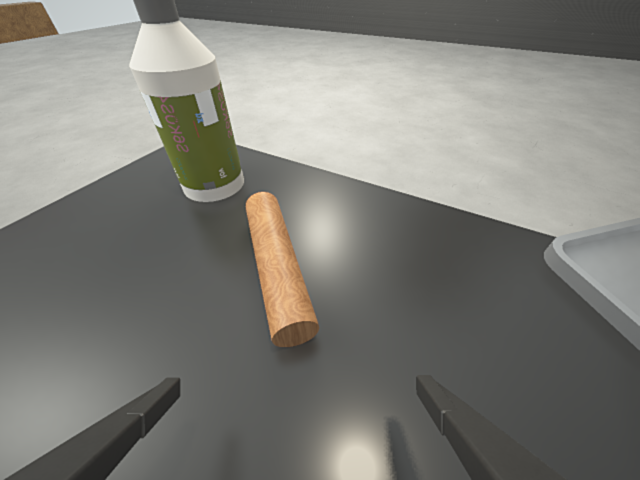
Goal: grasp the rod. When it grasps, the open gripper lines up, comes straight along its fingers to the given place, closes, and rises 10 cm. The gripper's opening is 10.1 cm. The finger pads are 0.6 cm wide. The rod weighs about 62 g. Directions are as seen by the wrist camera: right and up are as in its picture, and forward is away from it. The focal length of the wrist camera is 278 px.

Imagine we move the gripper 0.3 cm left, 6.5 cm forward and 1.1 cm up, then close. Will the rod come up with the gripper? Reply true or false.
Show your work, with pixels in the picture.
Open fingertips: (225, 319) and (377, 317)
Their height above the table: 1.6 cm
Way in: clear.
The fingers overlap it by 1.9 cm from their tips.
Width at the pads: 3.4 cm
Once gripped, the pads press on it about 10° from head-on.
Weight: about 62 g
Center of mass: (275, 256)
The pads can hold that.
Answer: true

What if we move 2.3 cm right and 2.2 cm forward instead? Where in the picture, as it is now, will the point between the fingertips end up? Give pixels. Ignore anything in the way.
(347, 363)

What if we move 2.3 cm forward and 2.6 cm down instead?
(301, 413)

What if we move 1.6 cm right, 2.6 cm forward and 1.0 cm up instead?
(332, 340)
